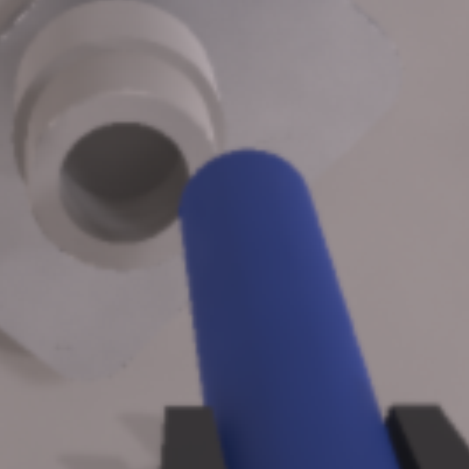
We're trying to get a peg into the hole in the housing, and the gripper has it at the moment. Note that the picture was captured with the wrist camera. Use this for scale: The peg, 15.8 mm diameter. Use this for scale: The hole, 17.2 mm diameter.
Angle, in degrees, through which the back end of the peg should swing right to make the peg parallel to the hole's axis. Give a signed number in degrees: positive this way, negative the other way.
1

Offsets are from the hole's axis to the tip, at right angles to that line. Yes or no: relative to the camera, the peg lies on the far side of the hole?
No

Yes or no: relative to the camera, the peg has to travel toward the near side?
No

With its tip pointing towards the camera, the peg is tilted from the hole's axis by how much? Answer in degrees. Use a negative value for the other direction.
-1

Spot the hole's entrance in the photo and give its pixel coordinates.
(124, 184)

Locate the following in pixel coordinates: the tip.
(245, 211)

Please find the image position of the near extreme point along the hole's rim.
(112, 123)

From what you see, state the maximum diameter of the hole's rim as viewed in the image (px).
132 px

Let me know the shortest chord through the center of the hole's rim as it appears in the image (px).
121 px

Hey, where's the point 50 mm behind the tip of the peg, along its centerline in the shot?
(294, 430)

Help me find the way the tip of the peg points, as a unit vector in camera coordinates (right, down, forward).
[-0.01, -0.45, 0.89]

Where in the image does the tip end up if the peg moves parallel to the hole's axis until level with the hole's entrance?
(229, 152)
